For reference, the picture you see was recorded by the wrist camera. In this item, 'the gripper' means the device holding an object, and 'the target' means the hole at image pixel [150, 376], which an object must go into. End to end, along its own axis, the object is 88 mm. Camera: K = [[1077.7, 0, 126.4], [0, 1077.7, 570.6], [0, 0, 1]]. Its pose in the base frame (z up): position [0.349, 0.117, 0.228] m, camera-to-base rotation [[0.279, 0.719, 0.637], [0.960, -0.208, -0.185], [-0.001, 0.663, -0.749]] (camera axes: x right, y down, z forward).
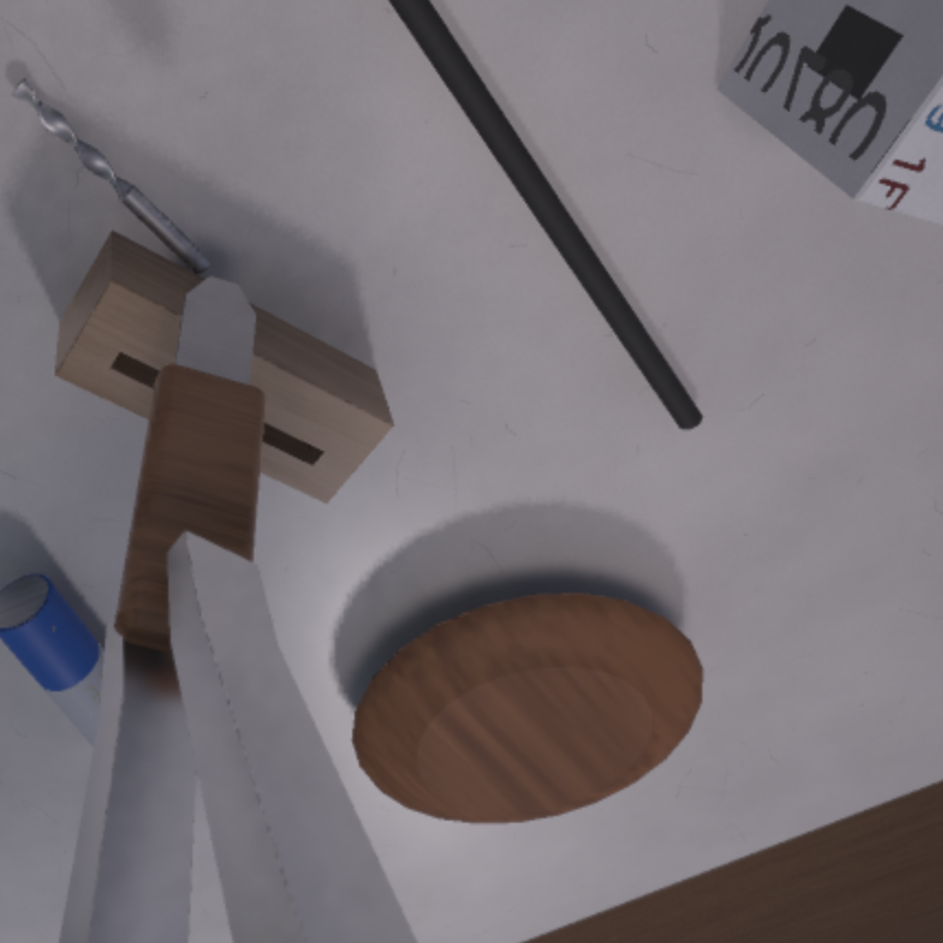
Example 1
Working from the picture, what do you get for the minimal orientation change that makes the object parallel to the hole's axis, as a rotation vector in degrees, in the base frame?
[-10, -9, 0]
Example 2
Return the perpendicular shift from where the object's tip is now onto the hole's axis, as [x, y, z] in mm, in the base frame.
[19.6, -20.5, 0.0]
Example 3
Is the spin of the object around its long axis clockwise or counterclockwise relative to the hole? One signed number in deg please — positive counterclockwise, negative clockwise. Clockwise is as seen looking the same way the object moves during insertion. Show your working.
Across its tip, its midline runs from (209, 277) to (237, 285)
Matched to the hole, that would run from (210, 274) to (235, 288)
So it's rolled about 14° counterclockwise
=> 14
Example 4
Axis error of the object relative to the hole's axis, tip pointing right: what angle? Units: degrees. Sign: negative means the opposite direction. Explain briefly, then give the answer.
Tip at (223, 281)
50 mm back along its center line: (201, 464)
If it were straight, that would be at (243, 421)
The difference has a component of 44.7 px left
At about 5.94 px/mm, that's 44.7 / 5.94 = 7.5 mm
Its tail end leans asin(7.5 / 50) = 9° that way, so its tip points right
=> 9
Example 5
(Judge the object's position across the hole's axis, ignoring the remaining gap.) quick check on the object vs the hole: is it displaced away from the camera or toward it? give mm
toward the camera, 22.8 mm
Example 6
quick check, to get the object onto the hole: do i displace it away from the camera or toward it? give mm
away from the camera, 22.8 mm
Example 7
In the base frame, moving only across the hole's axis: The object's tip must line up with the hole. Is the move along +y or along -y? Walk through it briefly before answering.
Move right ≈ -16.8 mm, along [0.17, 0.98, 0.00]
Move farther from the camera ≈ 22.8 mm, along [0.98, -0.17, 0.00]
y: -16.8 × 0.98 + 22.8 × -0.17 = -20.3 mm
=> -y
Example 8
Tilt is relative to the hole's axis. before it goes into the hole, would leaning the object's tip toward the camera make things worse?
yes
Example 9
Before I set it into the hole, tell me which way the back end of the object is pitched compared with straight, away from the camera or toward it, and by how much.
Away from the camera by 11°
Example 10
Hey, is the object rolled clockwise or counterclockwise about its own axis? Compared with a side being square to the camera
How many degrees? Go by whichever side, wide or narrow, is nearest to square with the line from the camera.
clockwise, 13 degrees
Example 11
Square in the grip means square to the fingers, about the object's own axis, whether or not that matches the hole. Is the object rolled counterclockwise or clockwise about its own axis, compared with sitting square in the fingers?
counterclockwise
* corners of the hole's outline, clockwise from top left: (120, 351), (189, 385), (179, 401), (109, 368)
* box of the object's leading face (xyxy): [208, 276, 238, 287]
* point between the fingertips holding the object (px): (180, 596)
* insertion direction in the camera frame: [0.00, -0.66, 0.75]
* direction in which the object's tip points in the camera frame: [0.13, -0.79, 0.60]
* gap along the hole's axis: 4.1 mm
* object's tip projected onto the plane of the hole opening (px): (222, 272)
